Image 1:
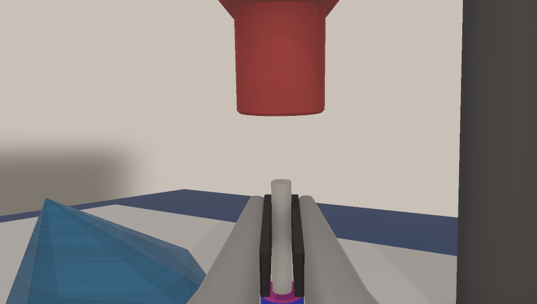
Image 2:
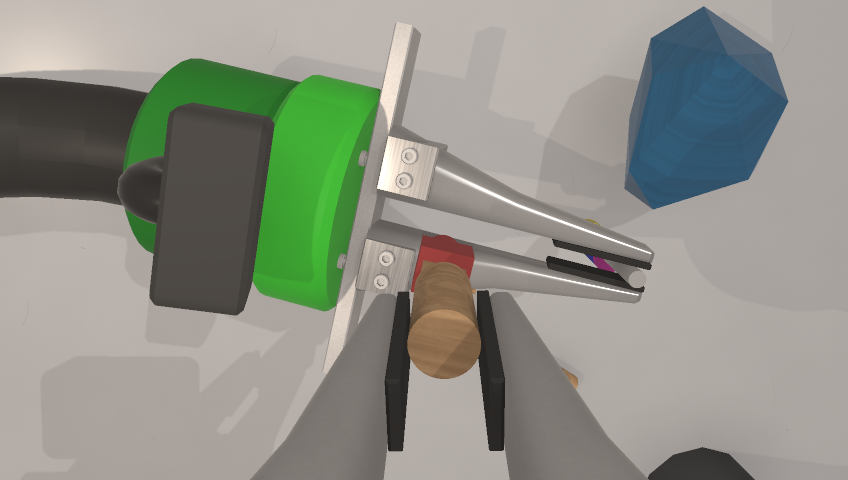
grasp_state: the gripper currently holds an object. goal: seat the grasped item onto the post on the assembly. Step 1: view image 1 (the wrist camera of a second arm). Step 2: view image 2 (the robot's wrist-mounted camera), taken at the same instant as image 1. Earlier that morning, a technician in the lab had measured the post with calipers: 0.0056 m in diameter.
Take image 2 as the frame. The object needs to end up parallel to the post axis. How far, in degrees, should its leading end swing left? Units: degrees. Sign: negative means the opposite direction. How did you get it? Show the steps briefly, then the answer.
Leading end at [442, 252]
50 mm back along its center line: [443, 308]
If it were straight, that would be at [442, 308]
The difference has a component of 0.4 px right
At about 5.05 px/mm, that's 0.4 / 5.05 = 0.1 mm
Its tail end leans asin(0.1 / 50) = 0° that way
Final answer: 0

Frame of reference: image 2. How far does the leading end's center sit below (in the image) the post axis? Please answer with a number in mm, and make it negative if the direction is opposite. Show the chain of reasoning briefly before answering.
Leading end at [442, 252], post at [637, 279]
Gap along the axis ≈ 24.7 mm
Pushed straight on, it lands at [441, 234]
Its miss has a component of 43.8 px up in the image
Scale that way ≈ 3.12 px/mm
Offset = 43.8 / 3.12 = 14.0 mm
Final answer: -14.0
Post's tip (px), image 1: [281, 181]
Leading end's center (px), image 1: [280, 112]
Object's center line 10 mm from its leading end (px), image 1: [279, 21]
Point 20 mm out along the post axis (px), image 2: [658, 298]
